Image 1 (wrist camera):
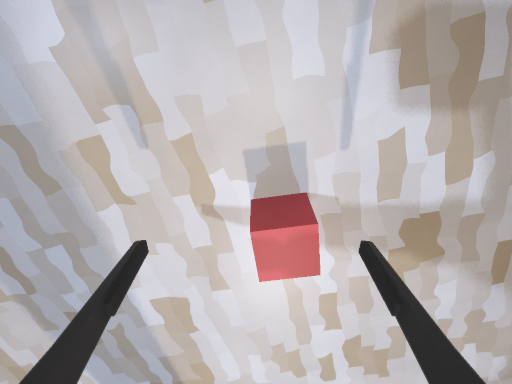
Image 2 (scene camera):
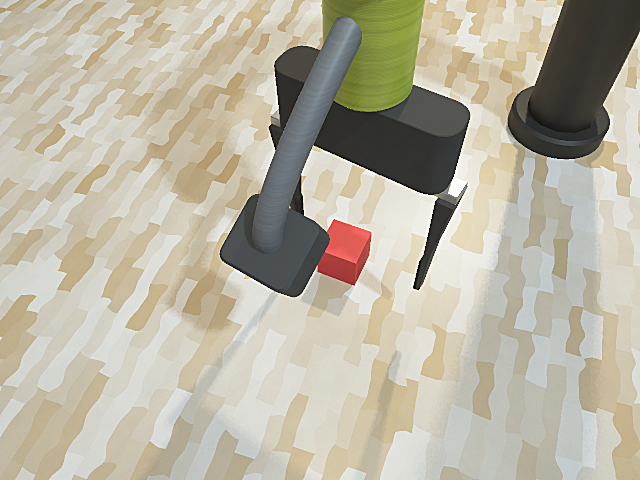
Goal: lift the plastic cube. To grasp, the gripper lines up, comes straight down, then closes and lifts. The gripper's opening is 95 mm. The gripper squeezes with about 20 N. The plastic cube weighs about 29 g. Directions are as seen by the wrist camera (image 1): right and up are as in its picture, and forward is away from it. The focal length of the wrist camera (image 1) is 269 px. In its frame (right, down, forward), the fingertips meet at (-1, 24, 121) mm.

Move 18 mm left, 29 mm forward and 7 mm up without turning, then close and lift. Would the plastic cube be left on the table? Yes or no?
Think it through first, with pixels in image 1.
Open fingertips: (135, 222) and (306, 222)
Their height above the table: 9 mm
Way in: a finger hits the plastic cube at (318, 243).
Answer: Yes

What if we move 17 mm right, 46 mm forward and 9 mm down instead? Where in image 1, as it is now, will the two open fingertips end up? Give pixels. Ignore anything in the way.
(205, 245) and (358, 245)

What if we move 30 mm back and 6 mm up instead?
(112, 245) and (392, 246)

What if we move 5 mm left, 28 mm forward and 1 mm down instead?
(159, 237) and (330, 237)

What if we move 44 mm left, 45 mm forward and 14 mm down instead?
(105, 253) and (259, 254)

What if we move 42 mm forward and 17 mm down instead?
(176, 259) and (332, 259)

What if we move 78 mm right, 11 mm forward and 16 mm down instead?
(316, 274) and (509, 274)
